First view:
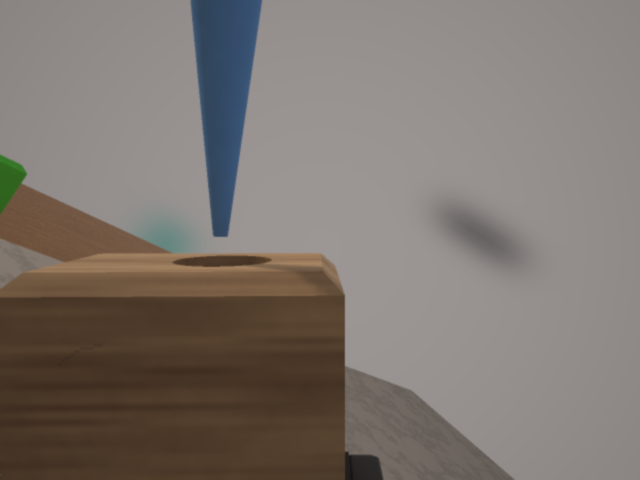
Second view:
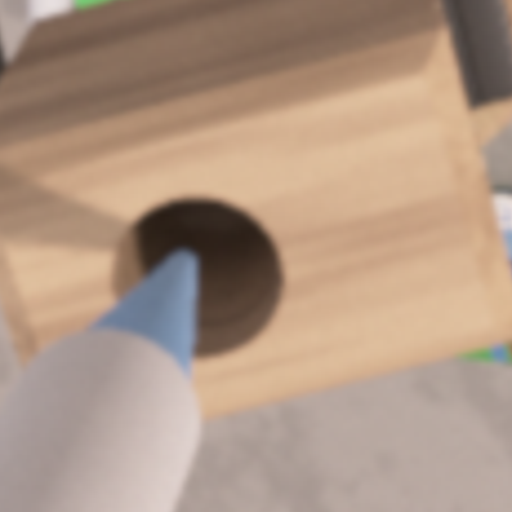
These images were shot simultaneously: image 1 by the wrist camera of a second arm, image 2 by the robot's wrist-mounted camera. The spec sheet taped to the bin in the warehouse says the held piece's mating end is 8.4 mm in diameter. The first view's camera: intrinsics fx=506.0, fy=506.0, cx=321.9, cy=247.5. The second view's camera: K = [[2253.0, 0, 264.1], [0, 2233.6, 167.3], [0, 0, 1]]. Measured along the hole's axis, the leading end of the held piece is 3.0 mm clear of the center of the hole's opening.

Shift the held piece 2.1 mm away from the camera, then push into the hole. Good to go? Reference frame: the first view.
No. Swing the held piece's tail end 3 degrees left and 4 degrees away from the camera, pivoting on its leading end. Then make that move, and guide it straight in.
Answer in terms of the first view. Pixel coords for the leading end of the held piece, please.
(220, 236)
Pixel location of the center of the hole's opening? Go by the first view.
(223, 260)
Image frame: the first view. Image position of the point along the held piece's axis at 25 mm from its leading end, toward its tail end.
(226, 1)
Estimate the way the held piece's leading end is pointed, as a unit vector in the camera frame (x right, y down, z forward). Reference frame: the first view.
[-0.06, 0.99, 0.16]
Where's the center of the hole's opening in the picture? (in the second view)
(197, 278)
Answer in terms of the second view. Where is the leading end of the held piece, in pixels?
(183, 264)
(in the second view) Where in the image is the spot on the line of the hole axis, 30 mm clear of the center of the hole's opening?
(167, 457)
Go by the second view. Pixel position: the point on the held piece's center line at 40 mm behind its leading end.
(71, 486)
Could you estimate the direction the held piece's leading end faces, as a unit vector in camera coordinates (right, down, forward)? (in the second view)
[0.10, -0.22, 0.97]
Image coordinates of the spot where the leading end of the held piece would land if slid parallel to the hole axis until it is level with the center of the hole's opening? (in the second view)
(186, 249)
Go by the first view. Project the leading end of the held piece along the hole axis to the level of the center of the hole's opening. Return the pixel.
(220, 262)
